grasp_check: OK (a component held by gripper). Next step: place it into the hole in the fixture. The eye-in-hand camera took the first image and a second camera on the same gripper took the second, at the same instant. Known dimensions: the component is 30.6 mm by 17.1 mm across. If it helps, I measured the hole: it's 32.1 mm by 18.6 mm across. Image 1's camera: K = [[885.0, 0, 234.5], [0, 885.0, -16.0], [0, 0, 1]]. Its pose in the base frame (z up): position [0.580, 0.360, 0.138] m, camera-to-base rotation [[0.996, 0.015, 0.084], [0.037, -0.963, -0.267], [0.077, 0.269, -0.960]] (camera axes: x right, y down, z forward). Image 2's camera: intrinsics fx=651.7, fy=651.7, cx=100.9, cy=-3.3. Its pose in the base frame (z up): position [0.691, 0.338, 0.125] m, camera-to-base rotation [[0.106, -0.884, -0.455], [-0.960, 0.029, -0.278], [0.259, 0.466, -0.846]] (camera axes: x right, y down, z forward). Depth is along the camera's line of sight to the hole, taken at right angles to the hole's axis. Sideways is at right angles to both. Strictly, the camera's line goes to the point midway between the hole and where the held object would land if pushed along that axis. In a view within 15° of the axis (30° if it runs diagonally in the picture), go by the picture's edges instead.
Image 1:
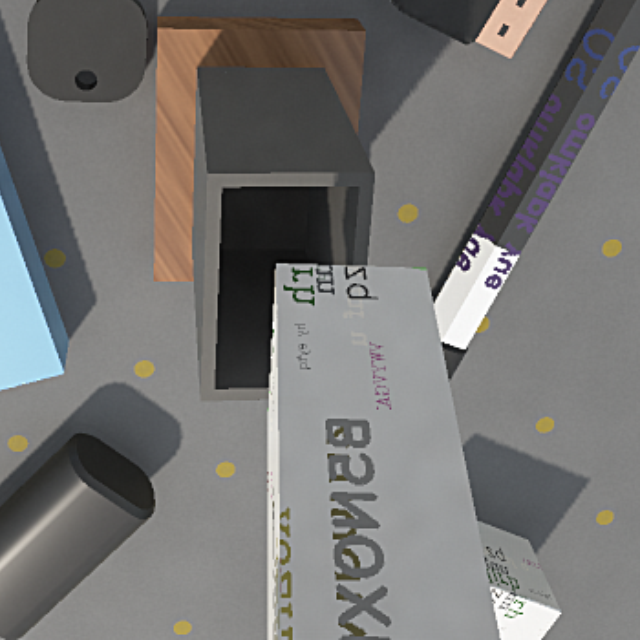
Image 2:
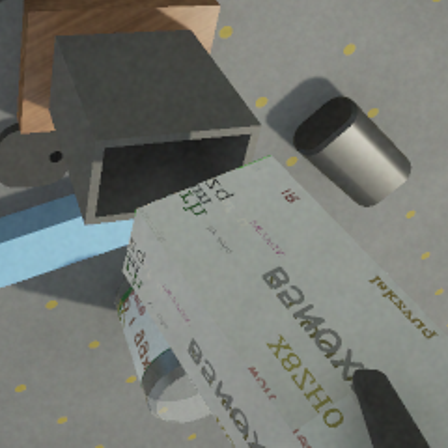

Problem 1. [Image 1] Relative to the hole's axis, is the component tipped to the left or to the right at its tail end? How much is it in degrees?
left, 9°
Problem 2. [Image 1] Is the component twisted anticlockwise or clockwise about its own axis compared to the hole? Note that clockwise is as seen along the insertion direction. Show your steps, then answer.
Across its tip, its midline runs from (271, 348) to (410, 353)
Matched to the hole, that would run from (271, 347) to (410, 354)
So it's rolled about 2° anticlockwise
Answer: anticlockwise
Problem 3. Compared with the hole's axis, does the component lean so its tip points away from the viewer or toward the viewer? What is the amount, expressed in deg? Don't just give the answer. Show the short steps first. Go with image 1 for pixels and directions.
Tip at (340, 350)
20 mm back along its center line: (355, 517)
If it were straight, that would be at (378, 482)
The difference has a component of 35.0 px away from the viewer
At about 7.71 px/mm, that's 35.0 / 7.71 = 4.5 mm
Its tail end leans asin(4.5 / 20) = 13° that way, so its tip points toward the viewer
Answer: toward, 13°
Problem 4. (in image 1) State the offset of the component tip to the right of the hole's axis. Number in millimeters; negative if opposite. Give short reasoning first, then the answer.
Tip at (340, 350), hole at (284, 290)
Gap along the axis ≈ 14.6 mm
Pushed straight in, it lands at (320, 281)
Its miss has a component of 37.1 px to the right
Scale that way ≈ 7.19 px/mm
Offset = 37.1 / 7.19 = 5.2 mm
Answer: 5.2
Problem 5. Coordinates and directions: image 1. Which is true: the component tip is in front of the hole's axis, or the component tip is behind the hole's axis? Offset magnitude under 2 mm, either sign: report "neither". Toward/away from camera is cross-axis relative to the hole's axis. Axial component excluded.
neither
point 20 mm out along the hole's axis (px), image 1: (307, 393)
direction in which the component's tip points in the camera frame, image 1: [0.03, -0.51, 0.86]
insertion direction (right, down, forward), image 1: [-0.08, -0.27, 0.96]
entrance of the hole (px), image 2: (173, 175)
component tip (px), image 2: (197, 210)
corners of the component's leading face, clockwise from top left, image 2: (135, 208), (270, 154), (248, 212), (121, 270)
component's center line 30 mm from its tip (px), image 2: (313, 357)
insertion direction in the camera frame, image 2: [-0.26, -0.47, 0.85]
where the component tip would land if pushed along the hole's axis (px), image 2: (170, 157)
